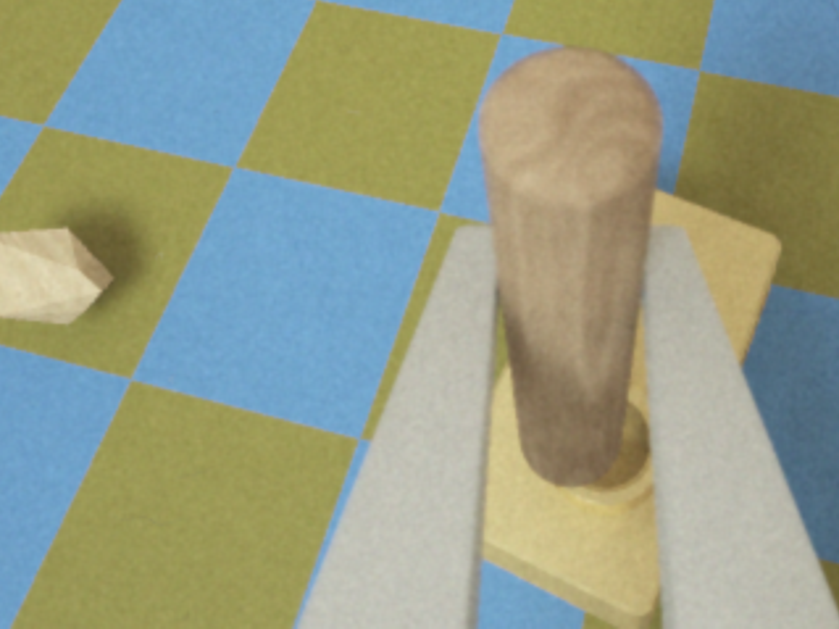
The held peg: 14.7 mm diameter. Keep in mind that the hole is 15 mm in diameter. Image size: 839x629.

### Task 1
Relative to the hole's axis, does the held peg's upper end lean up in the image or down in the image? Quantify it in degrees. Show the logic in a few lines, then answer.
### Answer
Lower end at (570, 434)
50 mm back along its center line: (570, 297)
If it were straight, that would be at (553, 298)
The difference has a component of 1.5 px up in the image
At about 9.15 px/mm, that's 1.5 / 9.15 = 0.2 mm
Its upper end leans asin(0.2 / 50) = 0° that way
Final answer: 0 degrees
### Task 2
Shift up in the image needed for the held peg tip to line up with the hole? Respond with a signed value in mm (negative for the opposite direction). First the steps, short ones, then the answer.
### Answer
Lower end at (570, 434), hole at (605, 437)
Gap along the axis ≈ 28.2 mm
Pushed straight in, it lands at (576, 484)
Its miss has a component of 46.3 px down in the image
Scale that way ≈ 6.41 px/mm
Offset = 46.3 / 6.41 = 7.2 mm
Final answer: 7.2
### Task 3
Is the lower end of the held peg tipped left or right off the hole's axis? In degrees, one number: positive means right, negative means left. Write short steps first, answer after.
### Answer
Lower end at (570, 434)
50 mm back along its center line: (570, 297)
If it were straight, that would be at (553, 298)
The difference has a component of 16.7 px right
At about 9.49 px/mm, that's 16.7 / 9.49 = 1.8 mm
Its upper end leans asin(1.8 / 50) = 2° that way, so its lower end points left
Final answer: -2
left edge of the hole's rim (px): (560, 438)
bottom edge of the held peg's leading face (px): (570, 480)
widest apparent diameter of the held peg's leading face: 89 px
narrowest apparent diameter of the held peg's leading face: 85 px
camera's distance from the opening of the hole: 19.5 cm
